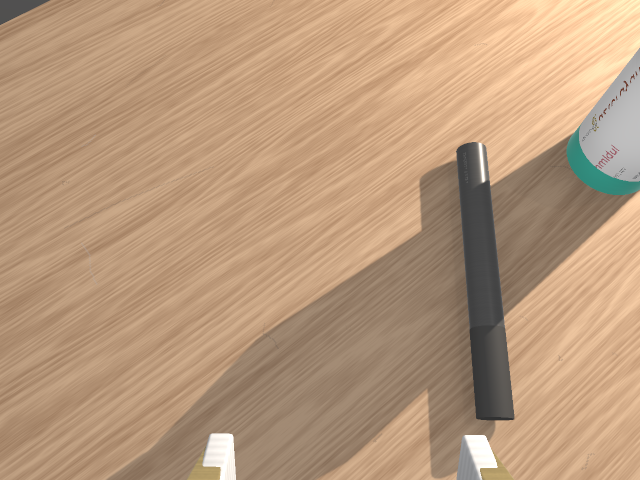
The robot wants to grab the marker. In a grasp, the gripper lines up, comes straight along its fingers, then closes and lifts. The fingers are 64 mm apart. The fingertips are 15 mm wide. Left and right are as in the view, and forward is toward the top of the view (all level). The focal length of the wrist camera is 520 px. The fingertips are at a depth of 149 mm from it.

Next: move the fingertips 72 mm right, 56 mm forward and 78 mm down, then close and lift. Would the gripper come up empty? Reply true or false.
false
